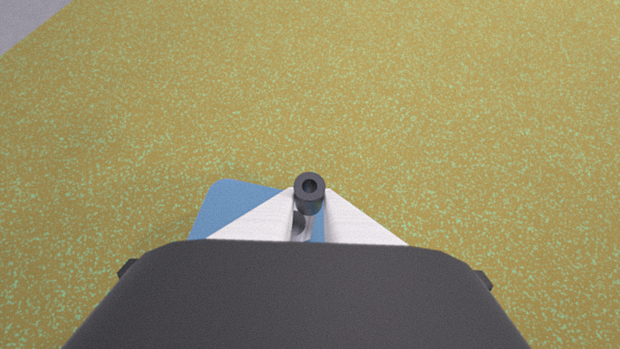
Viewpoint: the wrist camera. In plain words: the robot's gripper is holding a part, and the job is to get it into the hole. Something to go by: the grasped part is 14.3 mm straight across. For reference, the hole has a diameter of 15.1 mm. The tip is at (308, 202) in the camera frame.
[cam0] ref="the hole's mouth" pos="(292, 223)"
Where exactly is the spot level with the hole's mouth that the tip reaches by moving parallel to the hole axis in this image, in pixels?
(308, 210)
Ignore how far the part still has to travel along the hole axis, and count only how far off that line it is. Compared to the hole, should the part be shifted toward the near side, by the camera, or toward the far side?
Toward the near side, 6.3 mm.
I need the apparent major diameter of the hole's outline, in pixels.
27
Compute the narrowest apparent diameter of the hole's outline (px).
26
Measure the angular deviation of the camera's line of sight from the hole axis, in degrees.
14
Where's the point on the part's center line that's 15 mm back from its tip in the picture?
(309, 192)
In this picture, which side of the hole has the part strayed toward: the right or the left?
It has strayed toward the right.
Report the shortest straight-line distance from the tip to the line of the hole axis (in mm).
11.4
